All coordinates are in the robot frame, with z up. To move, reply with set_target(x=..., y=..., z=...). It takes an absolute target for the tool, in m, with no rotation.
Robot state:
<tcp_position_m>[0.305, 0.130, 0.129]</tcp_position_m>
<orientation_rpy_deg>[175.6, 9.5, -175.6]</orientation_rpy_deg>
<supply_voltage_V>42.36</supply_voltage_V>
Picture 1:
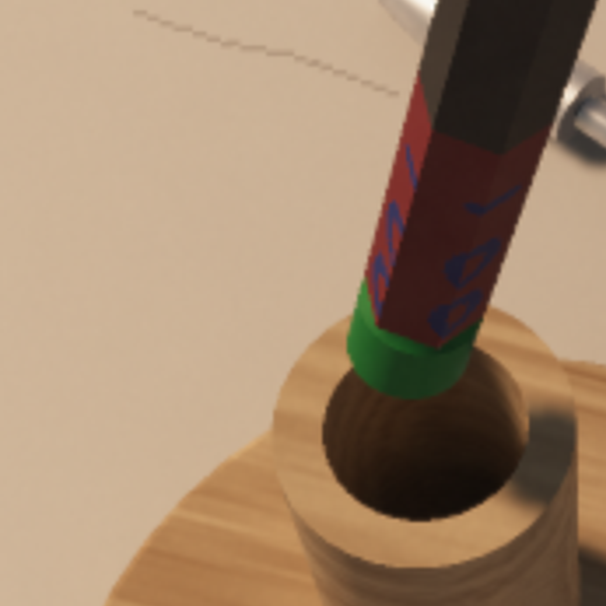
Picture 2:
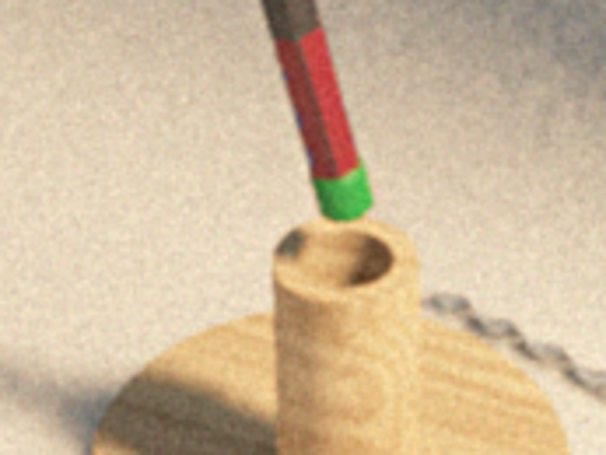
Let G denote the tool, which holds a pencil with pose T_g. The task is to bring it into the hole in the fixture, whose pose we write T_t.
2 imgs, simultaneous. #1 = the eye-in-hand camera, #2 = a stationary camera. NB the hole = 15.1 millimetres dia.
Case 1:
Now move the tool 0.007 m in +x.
set_target(x=0.312, y=0.130, z=0.129)
